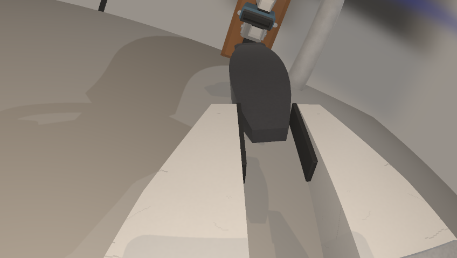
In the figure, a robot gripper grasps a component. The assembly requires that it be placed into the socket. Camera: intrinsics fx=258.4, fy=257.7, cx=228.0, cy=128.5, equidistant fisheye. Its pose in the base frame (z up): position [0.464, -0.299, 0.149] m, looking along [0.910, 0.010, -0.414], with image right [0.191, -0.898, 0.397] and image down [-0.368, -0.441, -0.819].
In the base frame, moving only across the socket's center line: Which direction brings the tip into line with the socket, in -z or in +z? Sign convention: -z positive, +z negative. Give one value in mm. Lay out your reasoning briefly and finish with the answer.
Move right ≈ 2.6 mm, along [0.05, -0.93, 0.37]
Move down in the image ≈ -8.5 mm, along [0.24, -0.35, -0.91]
z: 2.6 × 0.37 + -8.5 × -0.91 = 8.7 mm
Answer: -8.7
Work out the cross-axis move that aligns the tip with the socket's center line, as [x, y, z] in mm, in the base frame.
[-1.9, 0.6, 8.7]
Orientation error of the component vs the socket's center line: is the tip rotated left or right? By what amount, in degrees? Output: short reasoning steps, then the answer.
Tip at (249,44)
50 mm back along its center line: (260,92)
If it were straight, that would be at (239,84)
The difference has a component of 21.6 px right
At about 2.65 px/mm, that's 21.6 / 2.65 = 8.2 mm
Its back end leans asin(8.2 / 50) = 9° that way, so its tip points left
Answer: Left, 9°
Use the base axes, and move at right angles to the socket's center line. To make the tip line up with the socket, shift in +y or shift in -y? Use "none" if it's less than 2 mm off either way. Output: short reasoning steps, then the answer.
Move right ≈ 2.6 mm, along [0.05, -0.93, 0.37]
Move down in the image ≈ -8.5 mm, along [0.24, -0.35, -0.91]
y: 2.6 × -0.93 + -8.5 × -0.35 = 0.6 mm
Answer: none
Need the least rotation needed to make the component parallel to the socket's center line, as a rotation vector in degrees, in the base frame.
[2, 0, -10]
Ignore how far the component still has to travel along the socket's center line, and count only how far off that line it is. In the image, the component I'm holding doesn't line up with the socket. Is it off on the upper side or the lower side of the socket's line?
lower
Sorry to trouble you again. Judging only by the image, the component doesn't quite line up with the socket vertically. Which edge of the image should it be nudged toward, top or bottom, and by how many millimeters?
Top, 8.5 mm
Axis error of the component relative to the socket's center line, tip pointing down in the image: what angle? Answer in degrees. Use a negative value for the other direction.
-4
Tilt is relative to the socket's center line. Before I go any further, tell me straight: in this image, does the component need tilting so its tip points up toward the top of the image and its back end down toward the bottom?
No
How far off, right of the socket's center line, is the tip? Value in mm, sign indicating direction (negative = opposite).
-2.6
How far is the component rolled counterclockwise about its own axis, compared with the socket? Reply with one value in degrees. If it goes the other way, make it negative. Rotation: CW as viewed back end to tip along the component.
21
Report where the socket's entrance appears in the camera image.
(256,20)
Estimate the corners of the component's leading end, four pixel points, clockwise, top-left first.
(237,43), (260,42), (260,46), (237,47)
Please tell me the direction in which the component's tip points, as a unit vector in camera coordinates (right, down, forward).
[-0.02, -0.64, 0.77]
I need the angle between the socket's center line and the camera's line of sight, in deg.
12°
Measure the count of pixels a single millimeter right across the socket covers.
1.6
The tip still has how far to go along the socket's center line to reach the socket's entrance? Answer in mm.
Can't tell exactly from nearly end-on: probably 11 to 28 mm. A side view would settle it.
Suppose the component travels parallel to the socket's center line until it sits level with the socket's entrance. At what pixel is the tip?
(252,33)
